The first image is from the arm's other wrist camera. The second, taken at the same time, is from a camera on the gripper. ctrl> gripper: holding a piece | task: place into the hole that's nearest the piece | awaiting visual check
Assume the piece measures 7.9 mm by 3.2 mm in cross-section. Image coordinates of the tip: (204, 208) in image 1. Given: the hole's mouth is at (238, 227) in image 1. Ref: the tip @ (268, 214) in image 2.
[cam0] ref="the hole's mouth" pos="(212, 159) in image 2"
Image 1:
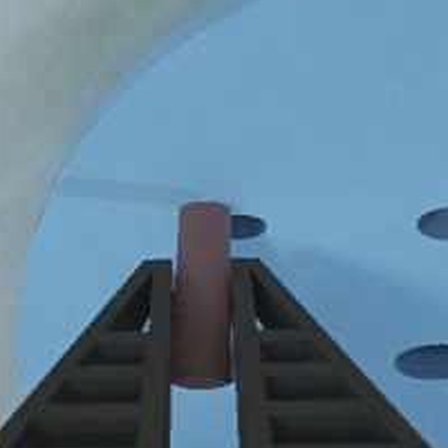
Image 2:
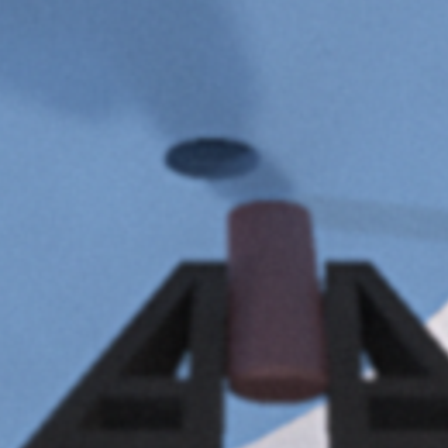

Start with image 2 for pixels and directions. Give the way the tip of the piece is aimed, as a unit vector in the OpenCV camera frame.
[-0.03, -0.39, 0.92]

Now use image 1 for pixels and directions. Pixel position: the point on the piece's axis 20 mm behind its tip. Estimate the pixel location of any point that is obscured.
(202, 288)

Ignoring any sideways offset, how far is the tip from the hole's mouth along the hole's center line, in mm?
2.3 mm

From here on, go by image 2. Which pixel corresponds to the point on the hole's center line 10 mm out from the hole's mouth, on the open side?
(208, 208)

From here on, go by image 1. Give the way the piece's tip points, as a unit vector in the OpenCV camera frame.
[0.02, -0.64, 0.77]

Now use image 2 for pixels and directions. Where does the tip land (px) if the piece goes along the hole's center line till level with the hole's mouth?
(269, 202)

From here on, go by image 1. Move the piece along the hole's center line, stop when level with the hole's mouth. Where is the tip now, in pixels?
(204, 201)

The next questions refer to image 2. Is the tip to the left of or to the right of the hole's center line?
right

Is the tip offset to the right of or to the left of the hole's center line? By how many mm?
5.5 mm right

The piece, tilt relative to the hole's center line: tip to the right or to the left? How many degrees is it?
1° left

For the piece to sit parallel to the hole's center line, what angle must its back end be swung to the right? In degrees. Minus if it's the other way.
-1

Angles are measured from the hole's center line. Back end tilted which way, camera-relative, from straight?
Toward the camera.

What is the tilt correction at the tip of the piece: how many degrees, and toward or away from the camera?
8° toward the camera

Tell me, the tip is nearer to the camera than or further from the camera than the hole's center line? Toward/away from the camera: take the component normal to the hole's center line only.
further

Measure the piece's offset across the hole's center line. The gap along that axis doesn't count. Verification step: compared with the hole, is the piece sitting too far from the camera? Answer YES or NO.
YES

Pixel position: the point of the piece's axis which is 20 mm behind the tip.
(274, 293)

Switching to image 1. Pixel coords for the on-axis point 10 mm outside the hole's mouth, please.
(240, 257)
